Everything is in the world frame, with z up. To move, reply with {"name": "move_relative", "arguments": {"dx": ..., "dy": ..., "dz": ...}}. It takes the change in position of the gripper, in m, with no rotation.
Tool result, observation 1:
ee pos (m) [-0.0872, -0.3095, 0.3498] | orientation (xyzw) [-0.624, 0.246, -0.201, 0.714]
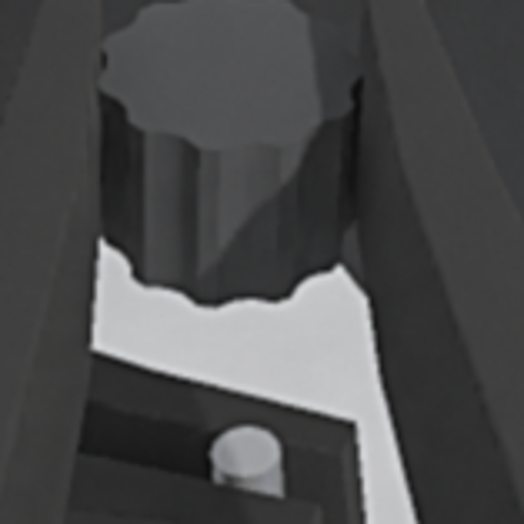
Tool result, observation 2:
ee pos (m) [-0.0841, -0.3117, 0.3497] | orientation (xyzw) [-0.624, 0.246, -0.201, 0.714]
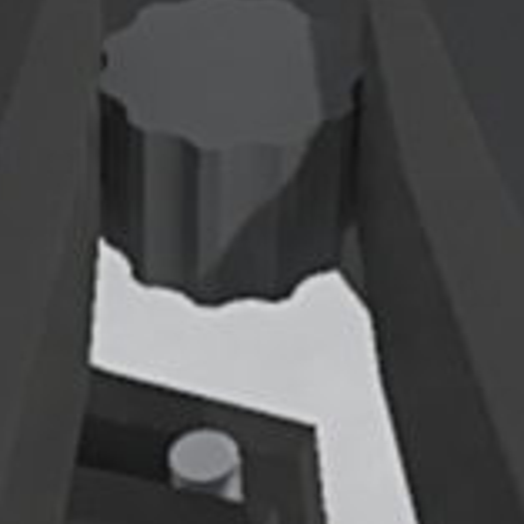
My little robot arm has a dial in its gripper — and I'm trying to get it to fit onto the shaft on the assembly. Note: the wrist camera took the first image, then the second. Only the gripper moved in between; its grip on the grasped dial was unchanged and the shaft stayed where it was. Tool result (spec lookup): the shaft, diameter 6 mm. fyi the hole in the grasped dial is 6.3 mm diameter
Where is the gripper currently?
[-0.0841, -0.3117, 0.3497]
